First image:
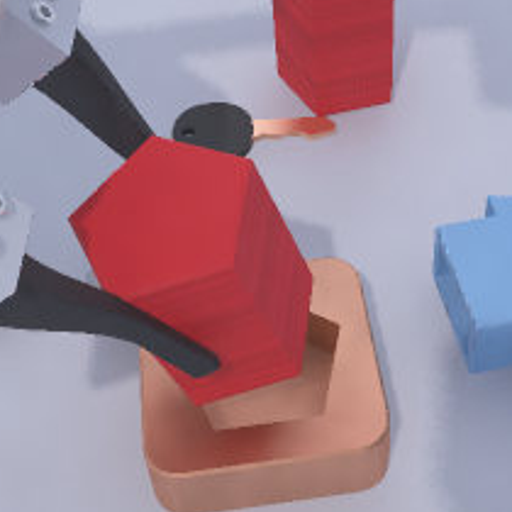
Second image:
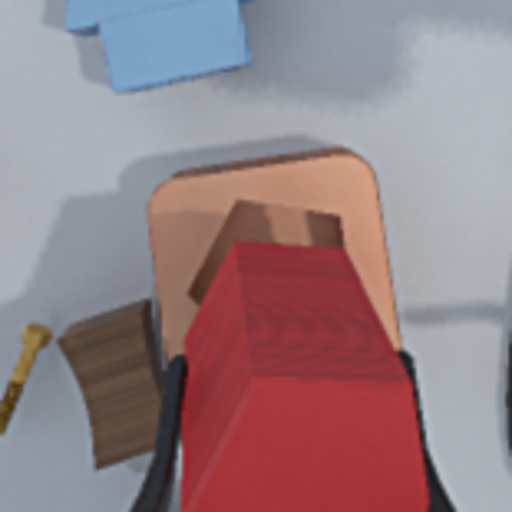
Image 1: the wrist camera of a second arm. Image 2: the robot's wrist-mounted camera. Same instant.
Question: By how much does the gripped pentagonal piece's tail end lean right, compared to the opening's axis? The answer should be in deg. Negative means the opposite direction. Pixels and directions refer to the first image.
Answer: -14
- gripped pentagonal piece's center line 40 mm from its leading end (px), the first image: (175, 234)
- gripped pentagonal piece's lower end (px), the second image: (278, 314)
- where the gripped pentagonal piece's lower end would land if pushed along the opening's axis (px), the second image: (278, 296)
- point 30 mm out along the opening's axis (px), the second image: (275, 319)

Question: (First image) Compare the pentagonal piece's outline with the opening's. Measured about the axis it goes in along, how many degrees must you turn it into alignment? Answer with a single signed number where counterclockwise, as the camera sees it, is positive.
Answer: -2 degrees
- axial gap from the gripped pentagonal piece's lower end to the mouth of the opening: 13.5 mm
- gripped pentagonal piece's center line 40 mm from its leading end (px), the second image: (308, 445)
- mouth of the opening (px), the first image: (260, 358)
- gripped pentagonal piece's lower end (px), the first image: (238, 327)

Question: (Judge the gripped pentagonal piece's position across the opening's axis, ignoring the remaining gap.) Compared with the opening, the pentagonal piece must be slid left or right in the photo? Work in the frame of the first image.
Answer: Right
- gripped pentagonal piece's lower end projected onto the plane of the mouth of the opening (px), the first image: (243, 361)
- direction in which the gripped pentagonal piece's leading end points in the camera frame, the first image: [0.27, 0.58, 0.77]
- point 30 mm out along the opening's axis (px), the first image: (251, 280)
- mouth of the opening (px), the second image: (276, 279)

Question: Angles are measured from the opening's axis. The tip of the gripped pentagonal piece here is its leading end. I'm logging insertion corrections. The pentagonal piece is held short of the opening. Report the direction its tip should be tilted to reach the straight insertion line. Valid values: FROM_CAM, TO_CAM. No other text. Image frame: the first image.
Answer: TO_CAM

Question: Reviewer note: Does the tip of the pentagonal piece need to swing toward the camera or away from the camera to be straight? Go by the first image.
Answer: The tip needs to swing 5° toward the camera.
